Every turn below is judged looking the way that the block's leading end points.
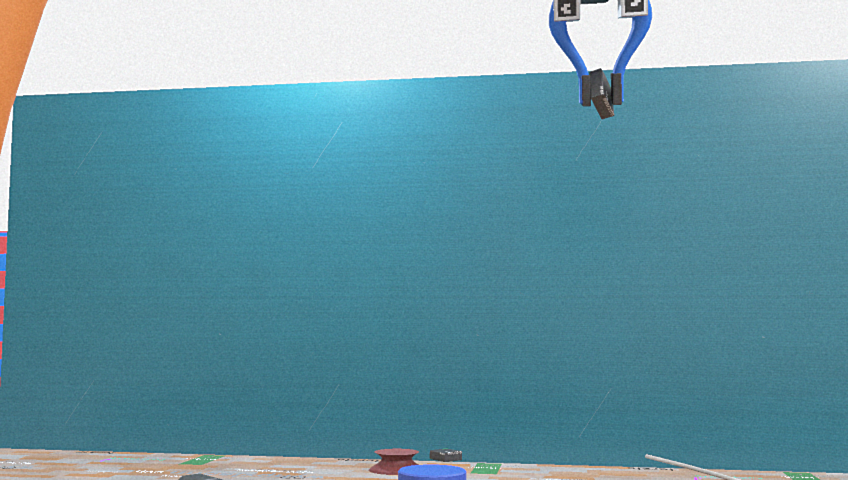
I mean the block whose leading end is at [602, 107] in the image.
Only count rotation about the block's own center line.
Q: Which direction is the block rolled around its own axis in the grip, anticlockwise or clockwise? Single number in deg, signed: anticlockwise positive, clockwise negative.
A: -20.0
